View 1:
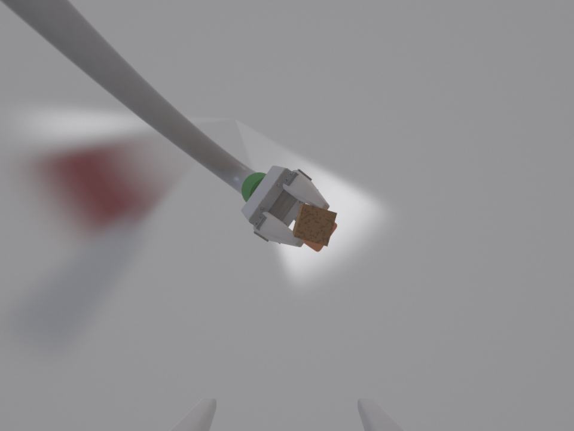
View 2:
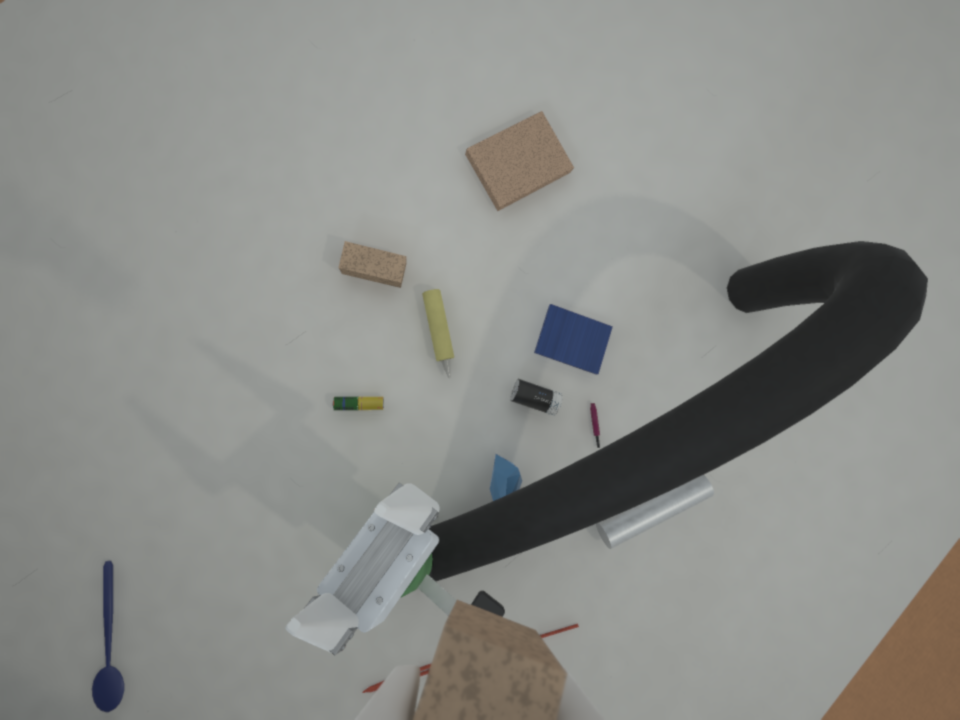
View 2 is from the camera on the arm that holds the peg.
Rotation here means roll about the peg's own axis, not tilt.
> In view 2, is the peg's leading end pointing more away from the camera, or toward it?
away
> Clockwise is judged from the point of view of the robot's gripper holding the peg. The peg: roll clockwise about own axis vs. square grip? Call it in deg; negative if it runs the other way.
19
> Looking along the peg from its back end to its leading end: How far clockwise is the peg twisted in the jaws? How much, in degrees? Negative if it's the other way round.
19
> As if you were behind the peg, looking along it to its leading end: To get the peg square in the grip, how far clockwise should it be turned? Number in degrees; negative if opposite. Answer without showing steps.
-19
